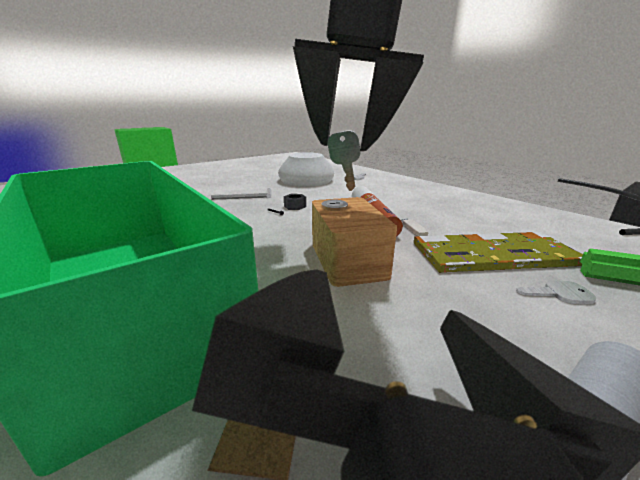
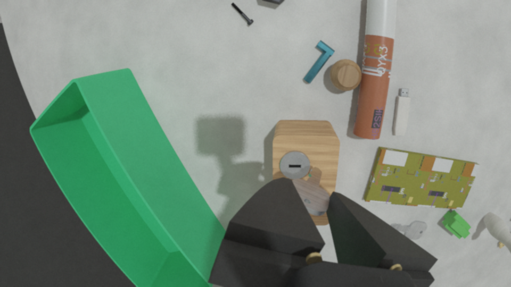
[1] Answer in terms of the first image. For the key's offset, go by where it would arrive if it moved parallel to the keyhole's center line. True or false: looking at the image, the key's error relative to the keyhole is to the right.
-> True
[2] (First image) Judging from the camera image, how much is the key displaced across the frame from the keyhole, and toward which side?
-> 13.2 mm toward the right
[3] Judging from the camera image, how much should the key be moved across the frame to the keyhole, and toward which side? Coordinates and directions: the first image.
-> 13.2 mm toward the left
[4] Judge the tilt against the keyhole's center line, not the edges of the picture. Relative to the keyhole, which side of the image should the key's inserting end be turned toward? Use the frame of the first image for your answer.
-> Left
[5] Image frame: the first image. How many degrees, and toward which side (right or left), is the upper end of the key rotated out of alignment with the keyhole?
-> 11° to the left
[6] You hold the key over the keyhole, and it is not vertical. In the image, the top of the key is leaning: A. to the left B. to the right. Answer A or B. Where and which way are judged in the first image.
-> A
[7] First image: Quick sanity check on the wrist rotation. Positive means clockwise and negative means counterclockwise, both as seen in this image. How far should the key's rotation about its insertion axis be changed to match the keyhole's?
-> -20°
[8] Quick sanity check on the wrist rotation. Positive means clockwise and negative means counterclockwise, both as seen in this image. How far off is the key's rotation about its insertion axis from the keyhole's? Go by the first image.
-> 20°
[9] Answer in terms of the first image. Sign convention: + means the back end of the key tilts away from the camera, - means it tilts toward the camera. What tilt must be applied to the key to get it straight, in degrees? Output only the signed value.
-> +4
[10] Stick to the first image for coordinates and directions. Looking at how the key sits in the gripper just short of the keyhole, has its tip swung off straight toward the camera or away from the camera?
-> Its tip has swung 4° away from the camera.
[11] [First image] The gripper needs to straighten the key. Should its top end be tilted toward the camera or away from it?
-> away
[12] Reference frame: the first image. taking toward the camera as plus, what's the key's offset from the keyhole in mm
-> -7.0 mm
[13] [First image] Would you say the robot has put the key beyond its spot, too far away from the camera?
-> Yes
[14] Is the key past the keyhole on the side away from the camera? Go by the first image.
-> Yes
